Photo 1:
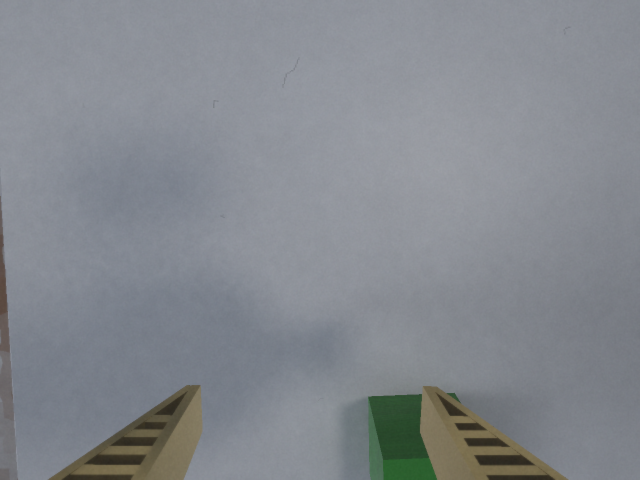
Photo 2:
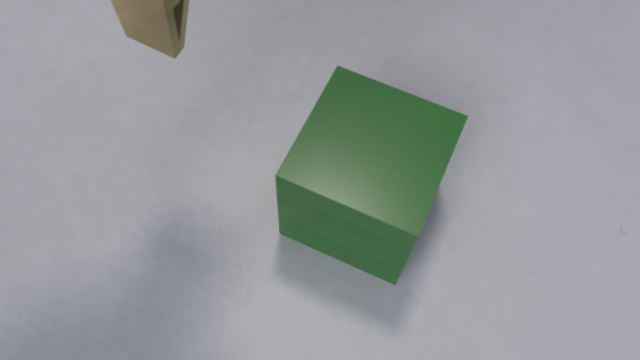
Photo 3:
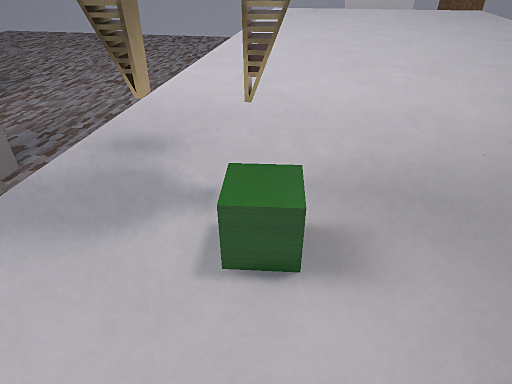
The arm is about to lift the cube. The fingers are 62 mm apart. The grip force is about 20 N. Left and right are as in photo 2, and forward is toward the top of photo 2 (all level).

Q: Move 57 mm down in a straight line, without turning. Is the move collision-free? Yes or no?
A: Yes
